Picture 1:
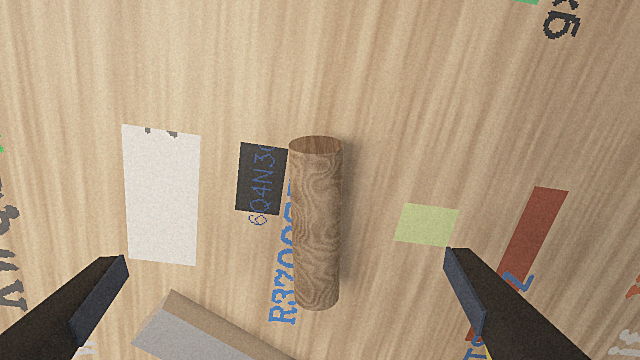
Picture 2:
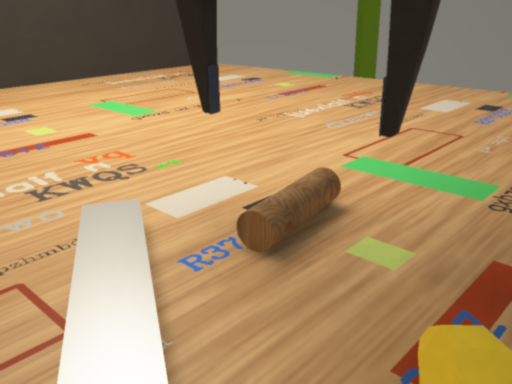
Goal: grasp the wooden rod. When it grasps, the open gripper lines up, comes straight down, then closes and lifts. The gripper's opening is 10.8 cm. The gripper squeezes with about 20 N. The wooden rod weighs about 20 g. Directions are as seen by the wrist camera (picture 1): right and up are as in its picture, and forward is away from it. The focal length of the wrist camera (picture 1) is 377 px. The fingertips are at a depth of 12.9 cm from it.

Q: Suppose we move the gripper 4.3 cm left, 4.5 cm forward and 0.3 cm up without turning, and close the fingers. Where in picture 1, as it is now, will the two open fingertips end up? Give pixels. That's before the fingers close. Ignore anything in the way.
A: (83, 235) and (319, 229)

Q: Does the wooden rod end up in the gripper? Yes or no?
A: No
